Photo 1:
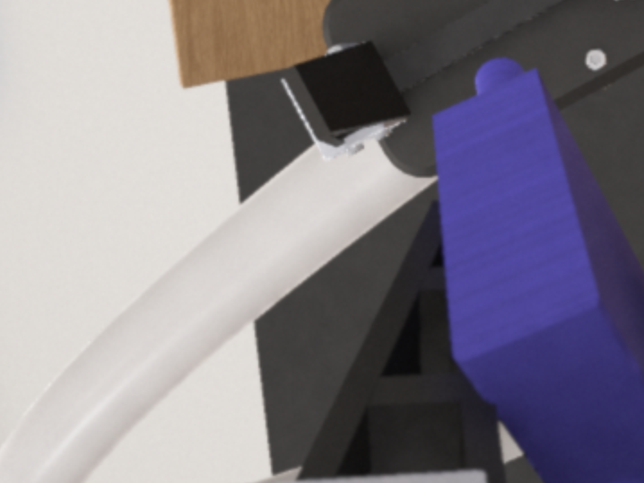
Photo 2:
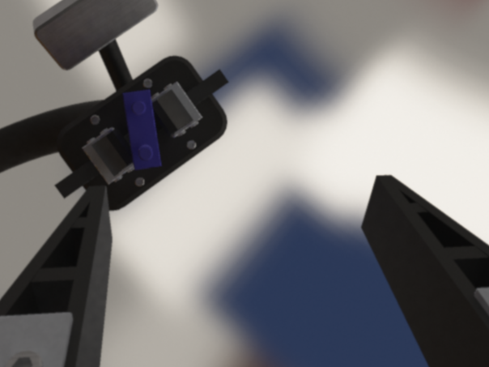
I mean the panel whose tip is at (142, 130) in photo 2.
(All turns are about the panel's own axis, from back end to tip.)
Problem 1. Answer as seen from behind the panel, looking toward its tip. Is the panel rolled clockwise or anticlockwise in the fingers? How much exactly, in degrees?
27 deg anticlockwise

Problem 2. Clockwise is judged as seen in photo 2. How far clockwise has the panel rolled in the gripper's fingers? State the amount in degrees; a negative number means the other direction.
27

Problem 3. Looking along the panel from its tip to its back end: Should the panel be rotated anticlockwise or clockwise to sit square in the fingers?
Anticlockwise

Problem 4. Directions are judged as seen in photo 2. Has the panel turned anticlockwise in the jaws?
No
